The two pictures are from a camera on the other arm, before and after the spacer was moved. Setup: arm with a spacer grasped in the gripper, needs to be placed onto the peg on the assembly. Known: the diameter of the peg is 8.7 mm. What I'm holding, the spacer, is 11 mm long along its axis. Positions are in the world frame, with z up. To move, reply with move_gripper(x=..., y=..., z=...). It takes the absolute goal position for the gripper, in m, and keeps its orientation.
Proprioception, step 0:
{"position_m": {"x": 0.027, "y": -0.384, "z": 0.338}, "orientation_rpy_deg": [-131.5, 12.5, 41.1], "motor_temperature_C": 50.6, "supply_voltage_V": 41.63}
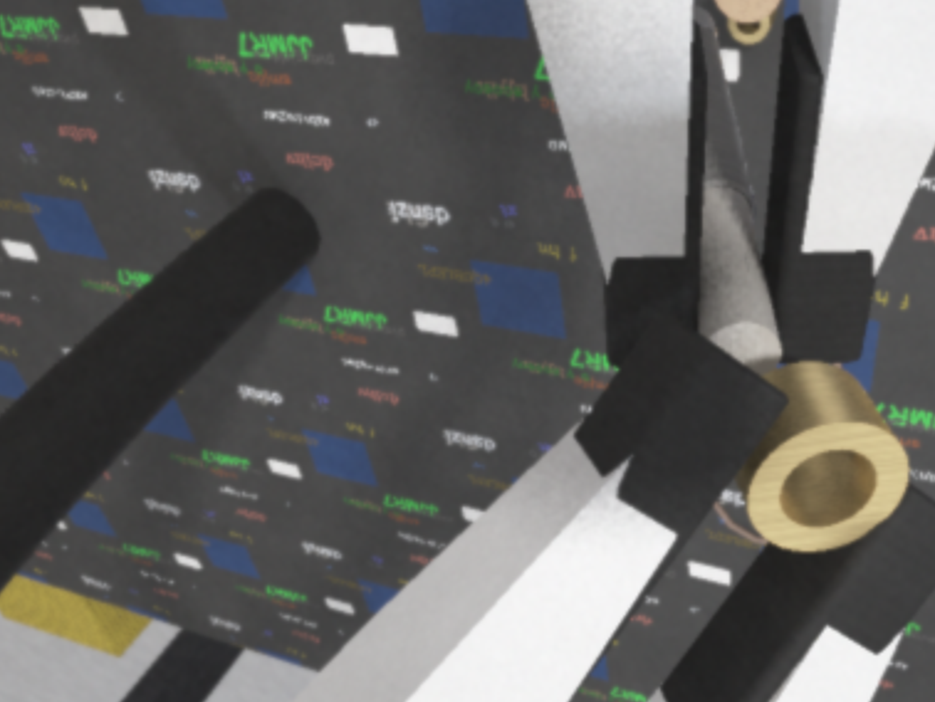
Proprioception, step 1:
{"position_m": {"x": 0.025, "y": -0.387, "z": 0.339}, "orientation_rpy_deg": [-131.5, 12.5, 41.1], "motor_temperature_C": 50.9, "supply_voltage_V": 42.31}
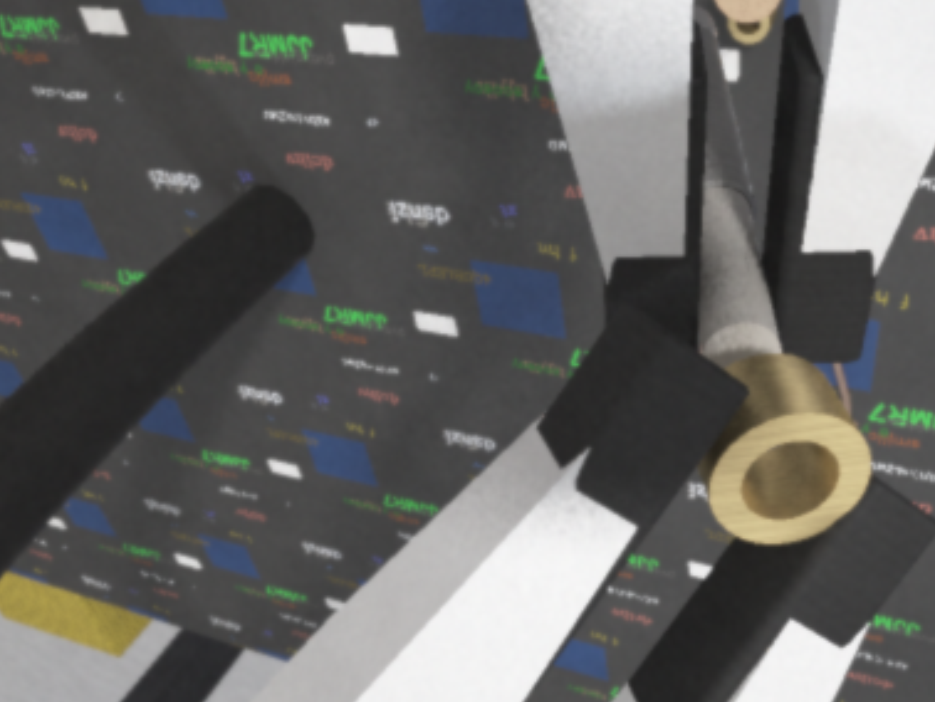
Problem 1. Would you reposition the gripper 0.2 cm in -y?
move_gripper(x=0.025, y=-0.389, z=0.339)
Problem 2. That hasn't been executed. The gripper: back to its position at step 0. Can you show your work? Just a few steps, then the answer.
Now at {"x": 0.025, "y": -0.387, "z": 0.339}
Move by {"x": 0.002, "y": 0.003, "z": -0.001}
x: 0.025 + 0.002 = 0.027
y: -0.387 + 0.003 = -0.384
z: 0.339 - 0.001 = 0.338
Answer: move_gripper(x=0.027, y=-0.384, z=0.338)
